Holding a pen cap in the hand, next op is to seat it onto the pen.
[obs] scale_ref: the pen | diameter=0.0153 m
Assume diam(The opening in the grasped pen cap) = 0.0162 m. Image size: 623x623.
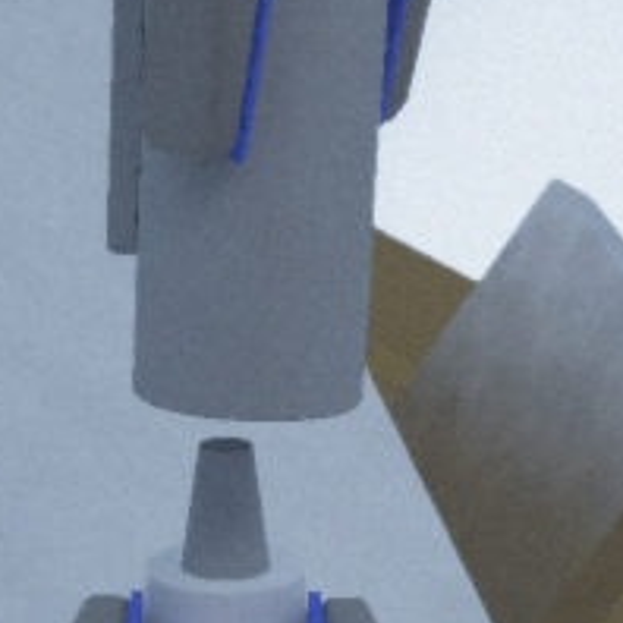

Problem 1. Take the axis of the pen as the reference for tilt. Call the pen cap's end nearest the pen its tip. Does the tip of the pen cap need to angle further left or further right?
Further right
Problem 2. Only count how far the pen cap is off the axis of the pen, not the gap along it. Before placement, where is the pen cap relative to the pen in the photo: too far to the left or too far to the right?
It's too far to the right.
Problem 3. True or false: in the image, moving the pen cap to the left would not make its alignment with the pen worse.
True
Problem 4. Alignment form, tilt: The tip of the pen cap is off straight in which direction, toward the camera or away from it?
The tip is off straight by 3.0° toward the camera.
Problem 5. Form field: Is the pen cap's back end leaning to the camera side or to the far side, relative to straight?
The back end leans 3.0° to the far side.
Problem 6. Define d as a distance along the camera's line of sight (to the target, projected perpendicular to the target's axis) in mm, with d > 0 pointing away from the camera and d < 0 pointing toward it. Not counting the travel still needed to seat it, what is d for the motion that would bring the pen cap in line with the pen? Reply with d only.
4
